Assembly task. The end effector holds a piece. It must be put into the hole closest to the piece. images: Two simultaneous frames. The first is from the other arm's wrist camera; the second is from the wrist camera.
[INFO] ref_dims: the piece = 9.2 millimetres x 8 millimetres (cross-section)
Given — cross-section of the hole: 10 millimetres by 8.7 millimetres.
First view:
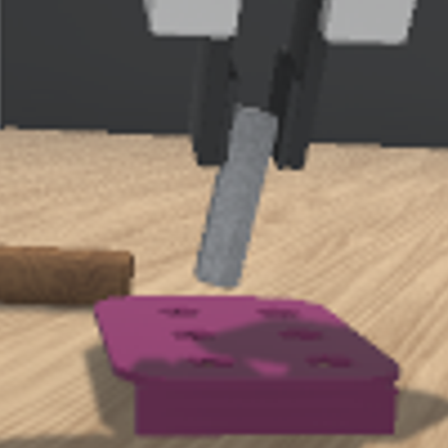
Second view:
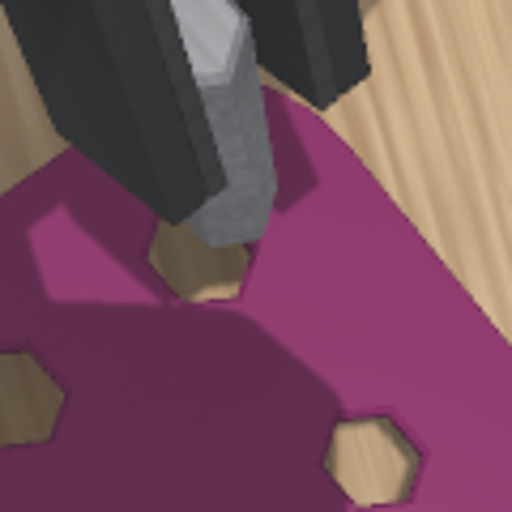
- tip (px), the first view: (215, 282)
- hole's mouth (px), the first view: (212, 361)
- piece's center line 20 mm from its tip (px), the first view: (240, 176)
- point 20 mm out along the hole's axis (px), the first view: (217, 255)
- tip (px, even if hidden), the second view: (225, 199)
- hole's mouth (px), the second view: (200, 251)
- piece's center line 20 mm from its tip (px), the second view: (200, 99)
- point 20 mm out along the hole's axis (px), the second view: (218, 155)
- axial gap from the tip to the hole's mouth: 14.7 mm
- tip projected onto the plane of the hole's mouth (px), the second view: (211, 266)
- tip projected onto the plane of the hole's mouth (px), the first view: (211, 359)
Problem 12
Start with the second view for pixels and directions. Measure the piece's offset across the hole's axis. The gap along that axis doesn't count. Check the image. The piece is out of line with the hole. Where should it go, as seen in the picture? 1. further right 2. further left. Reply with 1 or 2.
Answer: 2
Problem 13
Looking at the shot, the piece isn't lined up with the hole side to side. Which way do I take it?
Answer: Left
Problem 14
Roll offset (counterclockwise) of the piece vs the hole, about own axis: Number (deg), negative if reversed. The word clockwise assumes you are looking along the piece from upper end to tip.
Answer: 1
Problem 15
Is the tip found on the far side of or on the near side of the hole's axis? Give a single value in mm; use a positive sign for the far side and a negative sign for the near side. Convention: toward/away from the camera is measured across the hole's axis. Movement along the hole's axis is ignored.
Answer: -1.1
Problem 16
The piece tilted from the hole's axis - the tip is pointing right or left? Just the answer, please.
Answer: right
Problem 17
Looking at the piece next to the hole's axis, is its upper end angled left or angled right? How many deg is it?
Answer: left, 9 degrees
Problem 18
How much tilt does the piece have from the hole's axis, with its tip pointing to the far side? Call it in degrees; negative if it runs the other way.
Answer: 6
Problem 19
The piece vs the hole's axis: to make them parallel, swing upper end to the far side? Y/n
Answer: yes
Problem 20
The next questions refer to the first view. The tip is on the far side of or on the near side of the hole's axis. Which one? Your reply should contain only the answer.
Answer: far side
